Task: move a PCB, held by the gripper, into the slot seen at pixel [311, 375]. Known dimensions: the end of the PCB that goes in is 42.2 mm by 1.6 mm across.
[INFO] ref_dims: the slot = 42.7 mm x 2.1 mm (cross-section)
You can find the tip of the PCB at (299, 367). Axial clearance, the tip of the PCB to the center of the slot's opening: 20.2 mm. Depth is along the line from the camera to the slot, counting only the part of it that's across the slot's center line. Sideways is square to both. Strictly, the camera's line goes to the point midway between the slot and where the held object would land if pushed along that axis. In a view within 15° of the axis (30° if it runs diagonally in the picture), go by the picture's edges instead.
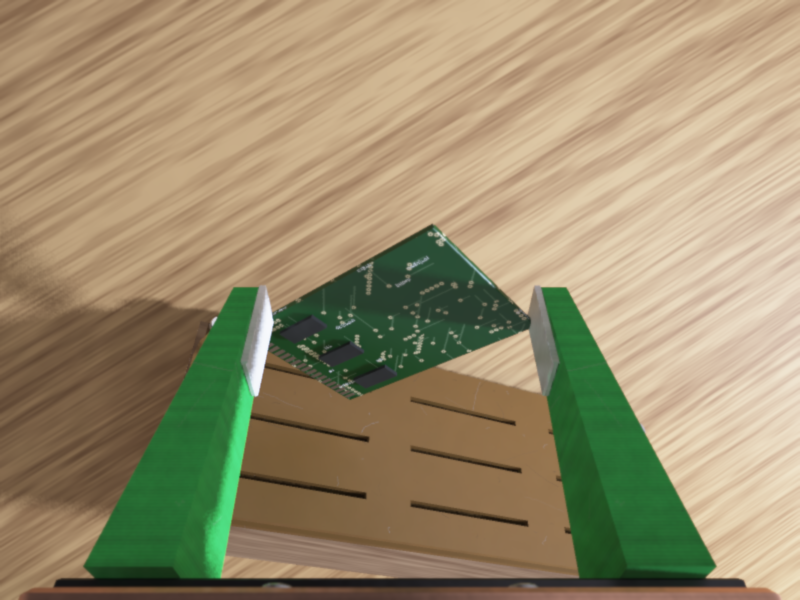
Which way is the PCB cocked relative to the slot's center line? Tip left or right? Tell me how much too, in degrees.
Left, 25°

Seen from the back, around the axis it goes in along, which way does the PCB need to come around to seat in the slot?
Counterclockwise

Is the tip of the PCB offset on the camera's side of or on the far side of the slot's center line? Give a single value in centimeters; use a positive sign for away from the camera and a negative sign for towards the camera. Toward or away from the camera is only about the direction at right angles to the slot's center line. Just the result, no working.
-1.3

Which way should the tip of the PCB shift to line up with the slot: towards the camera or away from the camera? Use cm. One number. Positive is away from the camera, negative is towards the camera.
+1.3
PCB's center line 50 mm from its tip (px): (439, 302)
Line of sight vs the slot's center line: 34°
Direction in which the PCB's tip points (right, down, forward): [-0.77, 0.38, 0.52]
